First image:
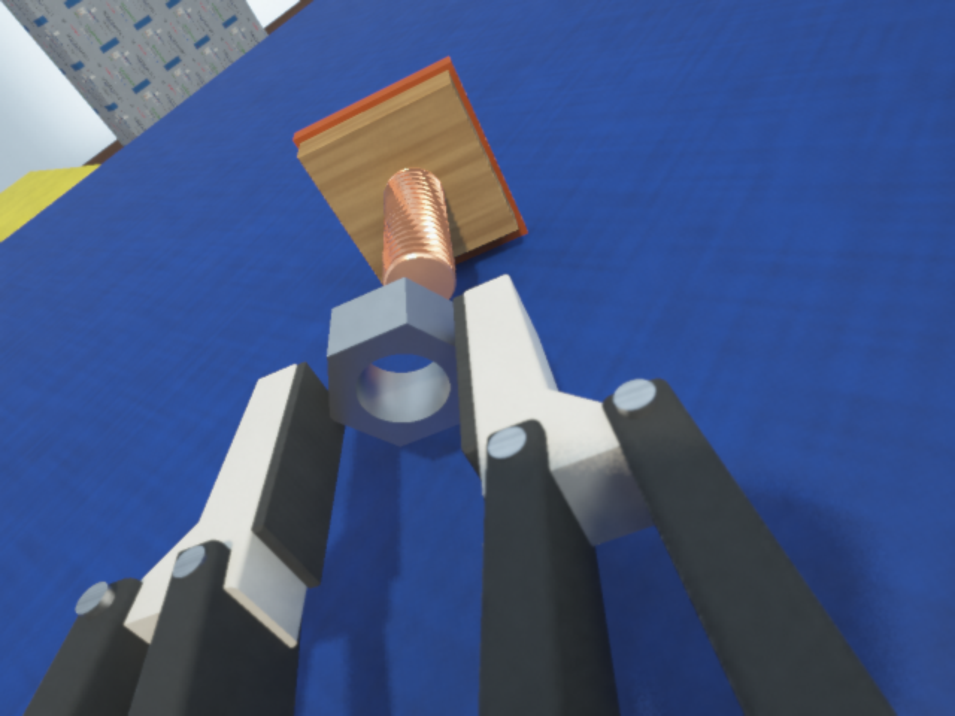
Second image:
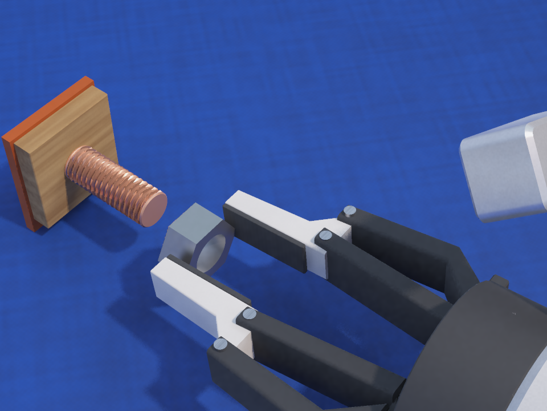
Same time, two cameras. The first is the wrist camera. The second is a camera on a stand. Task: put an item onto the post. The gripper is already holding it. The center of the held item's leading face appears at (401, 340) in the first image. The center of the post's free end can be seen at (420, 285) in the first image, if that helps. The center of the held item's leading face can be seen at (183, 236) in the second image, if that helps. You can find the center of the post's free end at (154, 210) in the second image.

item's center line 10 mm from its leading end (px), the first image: (402, 376)
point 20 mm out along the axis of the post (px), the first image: (424, 345)
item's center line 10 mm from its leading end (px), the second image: (203, 249)
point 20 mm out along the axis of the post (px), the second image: (193, 235)
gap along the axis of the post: 18.5 mm
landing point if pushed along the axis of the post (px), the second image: (147, 213)
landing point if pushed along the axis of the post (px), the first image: (400, 286)
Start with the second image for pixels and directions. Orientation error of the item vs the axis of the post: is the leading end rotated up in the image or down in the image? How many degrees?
0°
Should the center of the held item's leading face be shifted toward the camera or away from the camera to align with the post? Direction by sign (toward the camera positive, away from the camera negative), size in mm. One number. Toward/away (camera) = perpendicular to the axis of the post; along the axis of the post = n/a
-3.5
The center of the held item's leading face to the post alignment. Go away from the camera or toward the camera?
away
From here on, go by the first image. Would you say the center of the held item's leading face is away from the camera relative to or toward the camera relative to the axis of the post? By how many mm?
0.1 mm toward
